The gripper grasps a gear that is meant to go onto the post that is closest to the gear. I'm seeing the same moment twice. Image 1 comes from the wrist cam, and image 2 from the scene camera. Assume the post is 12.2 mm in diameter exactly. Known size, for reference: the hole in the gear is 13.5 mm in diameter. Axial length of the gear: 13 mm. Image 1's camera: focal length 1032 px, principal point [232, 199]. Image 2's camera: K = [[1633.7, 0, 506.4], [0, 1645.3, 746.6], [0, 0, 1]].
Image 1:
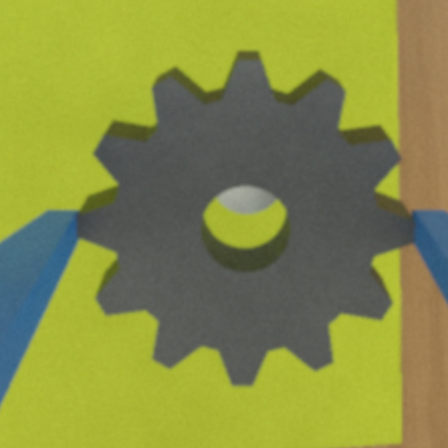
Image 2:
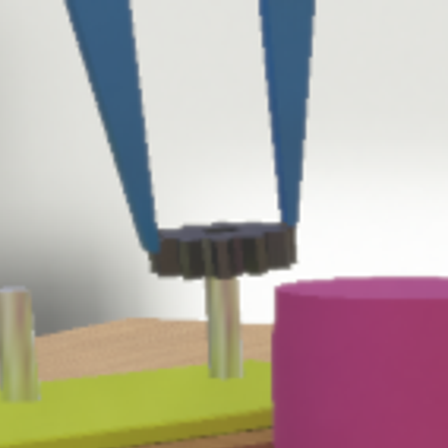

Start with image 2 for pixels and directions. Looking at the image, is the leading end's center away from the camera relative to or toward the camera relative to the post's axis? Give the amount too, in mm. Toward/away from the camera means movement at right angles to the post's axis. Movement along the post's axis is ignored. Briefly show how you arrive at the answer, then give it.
Image 2: leading end at [225, 268], post at [221, 275]
Image 1: leading end at [244, 208], post at [248, 177]
Let g be the gap along the axis, d the offset away from image 2's camera, and s the offset to the right in image 2
s ≈ 1.6 mm
In image 2 it looks 2.5 mm out along the axis: 1.0 g + 0.08 d = 2.5
In image 1 it looks -2.6 mm across the axis (right is positive): 0.82 d + 0.58 s = -2.6
Solving: g = 2.8 mm, d = -4.3 mm
Final answer: toward, 4.3 mm

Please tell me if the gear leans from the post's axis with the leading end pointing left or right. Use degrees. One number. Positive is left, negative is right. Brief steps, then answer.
Leading end at [225, 268]
10 mm back along its center line: [222, 238]
If it were straight, that would be at [223, 238]
The difference has a component of 1.6 px left
At about 2.93 px/mm, that's 1.6 / 2.93 = 0.5 mm
Its rear end leans asin(0.5 / 10) = 3° that way, so its leading end points right
Final answer: -3

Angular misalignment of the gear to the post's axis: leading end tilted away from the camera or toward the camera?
away

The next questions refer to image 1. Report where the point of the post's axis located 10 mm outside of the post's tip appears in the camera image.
[254, 190]

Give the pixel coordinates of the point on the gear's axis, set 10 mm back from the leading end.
[245, 225]

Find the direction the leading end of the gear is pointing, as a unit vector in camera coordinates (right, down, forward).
[0.00, -0.25, 0.97]

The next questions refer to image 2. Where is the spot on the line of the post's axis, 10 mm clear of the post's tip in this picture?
[219, 245]

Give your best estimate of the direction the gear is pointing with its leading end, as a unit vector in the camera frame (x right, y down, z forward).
[0.04, 0.91, 0.42]

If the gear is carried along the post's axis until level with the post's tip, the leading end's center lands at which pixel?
[225, 276]

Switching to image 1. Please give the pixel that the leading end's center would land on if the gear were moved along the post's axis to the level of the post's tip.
[243, 204]

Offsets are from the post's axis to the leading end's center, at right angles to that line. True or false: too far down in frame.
True

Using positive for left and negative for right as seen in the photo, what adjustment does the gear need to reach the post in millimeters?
-0.8 mm

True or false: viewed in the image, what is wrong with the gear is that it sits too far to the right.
False
